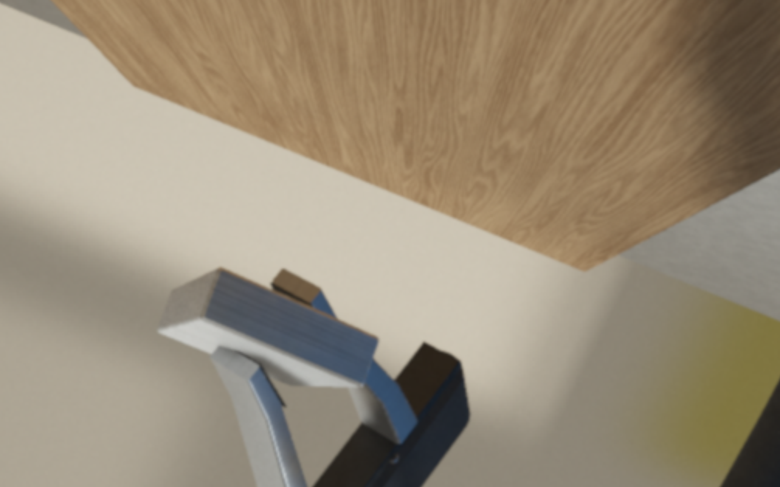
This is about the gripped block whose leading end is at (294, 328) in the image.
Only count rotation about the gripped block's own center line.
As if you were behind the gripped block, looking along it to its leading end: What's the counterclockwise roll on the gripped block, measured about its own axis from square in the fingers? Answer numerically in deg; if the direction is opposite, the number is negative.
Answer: -19
